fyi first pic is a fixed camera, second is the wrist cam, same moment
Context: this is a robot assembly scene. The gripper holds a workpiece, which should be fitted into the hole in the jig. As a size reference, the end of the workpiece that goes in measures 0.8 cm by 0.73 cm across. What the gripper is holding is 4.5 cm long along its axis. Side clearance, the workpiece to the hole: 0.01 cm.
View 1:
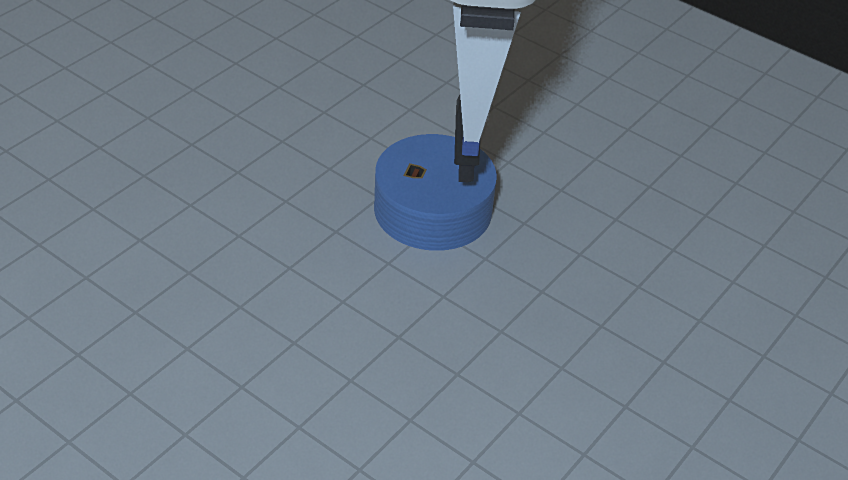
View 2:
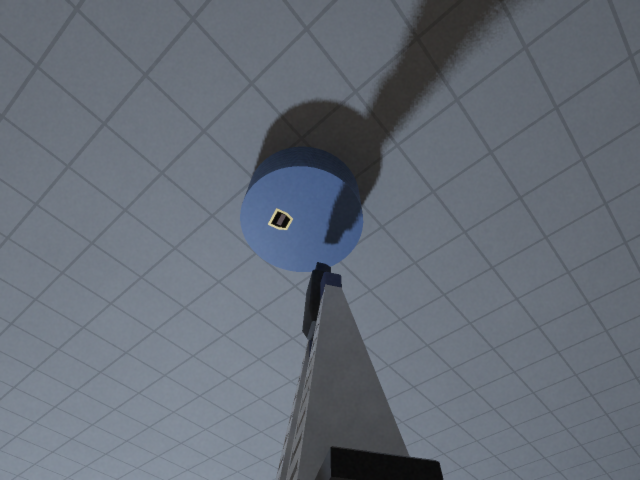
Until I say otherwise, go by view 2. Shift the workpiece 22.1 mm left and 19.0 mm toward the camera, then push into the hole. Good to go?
Not yet. Tilt the workpiece's rear end 5° away from the camera, pivoting on its tip. Roll it 14° clockwise, as seen from its rear end. Then make that move, and guide it straight in.
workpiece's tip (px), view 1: (466, 177)
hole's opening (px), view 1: (415, 171)
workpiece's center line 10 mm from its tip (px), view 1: (466, 160)
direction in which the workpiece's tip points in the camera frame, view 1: [-0.01, 0.78, 0.62]
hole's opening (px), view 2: (281, 220)
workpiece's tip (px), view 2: (322, 269)
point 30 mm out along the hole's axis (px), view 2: (274, 256)
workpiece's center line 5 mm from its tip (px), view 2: (322, 275)
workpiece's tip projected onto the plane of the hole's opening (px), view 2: (322, 255)
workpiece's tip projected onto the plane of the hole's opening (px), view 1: (464, 196)
